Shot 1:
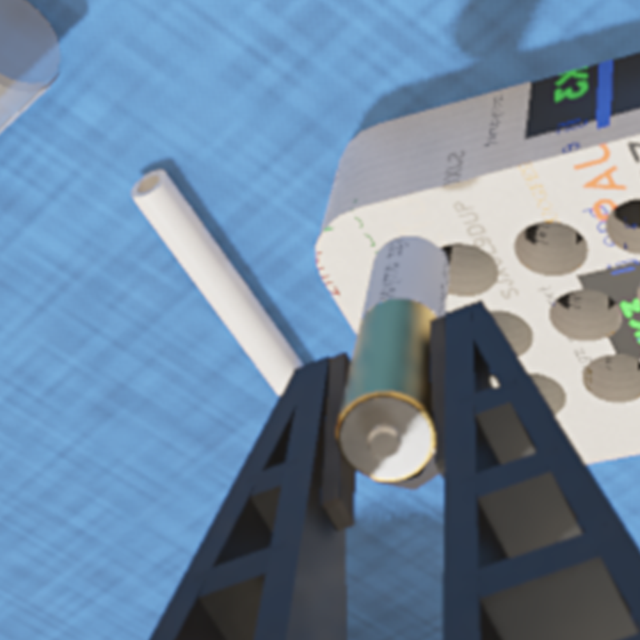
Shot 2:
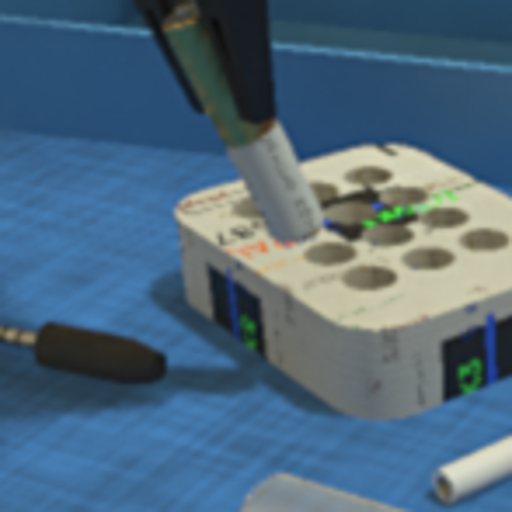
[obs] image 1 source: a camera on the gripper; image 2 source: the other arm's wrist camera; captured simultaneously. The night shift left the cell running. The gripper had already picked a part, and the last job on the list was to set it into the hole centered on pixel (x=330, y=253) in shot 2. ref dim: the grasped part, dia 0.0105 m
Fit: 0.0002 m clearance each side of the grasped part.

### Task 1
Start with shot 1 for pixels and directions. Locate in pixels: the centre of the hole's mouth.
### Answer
(551, 249)

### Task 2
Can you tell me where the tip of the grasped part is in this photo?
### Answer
(410, 270)

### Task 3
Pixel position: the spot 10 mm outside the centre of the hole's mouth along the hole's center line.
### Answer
(547, 298)

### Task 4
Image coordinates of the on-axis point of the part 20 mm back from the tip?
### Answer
(400, 336)

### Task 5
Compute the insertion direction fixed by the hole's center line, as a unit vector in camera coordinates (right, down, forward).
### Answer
[0.11, -0.57, 0.81]

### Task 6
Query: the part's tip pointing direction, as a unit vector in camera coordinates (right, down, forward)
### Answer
[0.03, -0.26, 0.97]

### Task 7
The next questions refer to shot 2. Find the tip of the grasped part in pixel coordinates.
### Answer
(299, 228)

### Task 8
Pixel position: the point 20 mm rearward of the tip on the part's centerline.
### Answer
(251, 134)

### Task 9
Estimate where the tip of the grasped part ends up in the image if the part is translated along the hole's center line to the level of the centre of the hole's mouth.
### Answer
(306, 298)

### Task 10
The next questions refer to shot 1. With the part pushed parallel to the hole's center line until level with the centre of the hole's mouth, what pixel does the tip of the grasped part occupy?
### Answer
(424, 198)

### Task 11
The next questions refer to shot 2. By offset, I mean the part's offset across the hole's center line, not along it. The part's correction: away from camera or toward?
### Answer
Away from the camera.

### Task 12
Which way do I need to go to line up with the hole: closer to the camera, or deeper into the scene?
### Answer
Deeper into the scene.

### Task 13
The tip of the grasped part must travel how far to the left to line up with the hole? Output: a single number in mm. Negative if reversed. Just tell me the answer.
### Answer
-5.4

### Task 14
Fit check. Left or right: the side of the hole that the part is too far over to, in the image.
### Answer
Left

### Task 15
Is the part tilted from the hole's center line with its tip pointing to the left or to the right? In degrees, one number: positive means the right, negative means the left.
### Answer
20

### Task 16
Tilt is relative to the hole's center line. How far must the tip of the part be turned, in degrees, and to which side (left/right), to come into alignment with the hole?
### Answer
20 degrees, left

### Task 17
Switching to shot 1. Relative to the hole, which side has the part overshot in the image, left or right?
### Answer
Left

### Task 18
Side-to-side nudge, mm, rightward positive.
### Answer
18.9 mm
